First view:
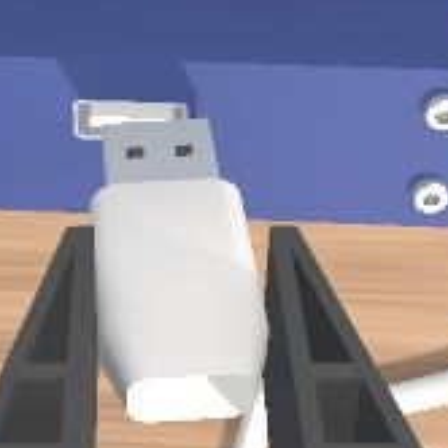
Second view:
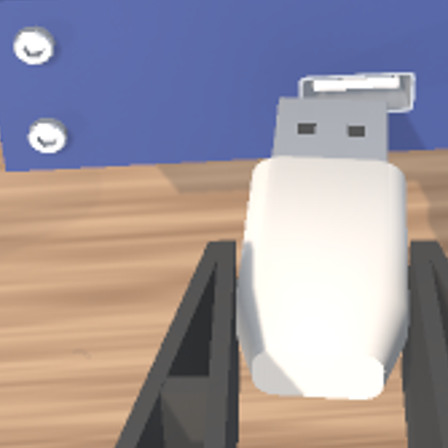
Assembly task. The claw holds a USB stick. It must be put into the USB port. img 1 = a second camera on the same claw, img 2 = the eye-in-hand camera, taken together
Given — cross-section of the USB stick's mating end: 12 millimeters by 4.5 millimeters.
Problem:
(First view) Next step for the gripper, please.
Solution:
Tilt the USB stick's rear end 8° left, pivoting on its tip. Move the USB stick 3 mm left and 1 mm to the far side. Then slide it straight in.
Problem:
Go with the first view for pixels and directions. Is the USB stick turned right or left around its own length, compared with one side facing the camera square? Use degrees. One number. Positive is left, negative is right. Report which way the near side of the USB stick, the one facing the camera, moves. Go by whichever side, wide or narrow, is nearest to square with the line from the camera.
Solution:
-6
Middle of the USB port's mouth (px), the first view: [130, 121]
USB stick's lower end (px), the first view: [155, 134]
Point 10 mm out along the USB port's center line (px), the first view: [123, 178]
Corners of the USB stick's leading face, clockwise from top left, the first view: [101, 121], [208, 116], [207, 147], [102, 152]
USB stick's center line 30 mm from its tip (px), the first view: [182, 339]
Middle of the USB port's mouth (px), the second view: [356, 94]
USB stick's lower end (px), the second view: [332, 113]
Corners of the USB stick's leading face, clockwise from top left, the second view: [279, 95], [387, 99], [386, 132], [279, 127]
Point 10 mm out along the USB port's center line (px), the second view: [368, 150]
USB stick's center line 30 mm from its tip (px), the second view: [321, 316]
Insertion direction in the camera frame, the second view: [-0.06, -0.56, 0.83]
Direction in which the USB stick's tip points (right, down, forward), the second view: [0.08, -0.56, 0.82]
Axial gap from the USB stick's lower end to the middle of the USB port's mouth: 3 mm
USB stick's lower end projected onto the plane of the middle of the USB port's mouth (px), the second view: [330, 98]
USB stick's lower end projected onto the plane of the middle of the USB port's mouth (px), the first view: [156, 119]
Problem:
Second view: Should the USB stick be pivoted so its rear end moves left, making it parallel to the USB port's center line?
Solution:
No
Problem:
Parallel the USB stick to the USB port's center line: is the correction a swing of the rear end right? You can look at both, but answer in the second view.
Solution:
Yes
